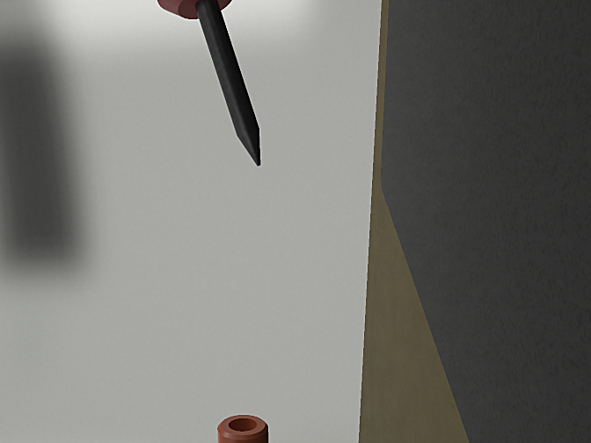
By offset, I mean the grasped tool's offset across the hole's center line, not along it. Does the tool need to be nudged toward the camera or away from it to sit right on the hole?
Toward it

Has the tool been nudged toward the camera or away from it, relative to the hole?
Away from it

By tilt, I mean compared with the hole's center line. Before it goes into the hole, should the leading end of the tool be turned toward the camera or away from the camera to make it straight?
away

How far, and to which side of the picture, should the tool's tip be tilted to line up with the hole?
17° to the left

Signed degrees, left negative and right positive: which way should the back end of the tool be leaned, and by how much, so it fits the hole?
+17°

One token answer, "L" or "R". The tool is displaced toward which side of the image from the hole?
R

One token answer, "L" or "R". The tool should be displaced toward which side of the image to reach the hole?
L

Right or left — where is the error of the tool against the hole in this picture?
Right
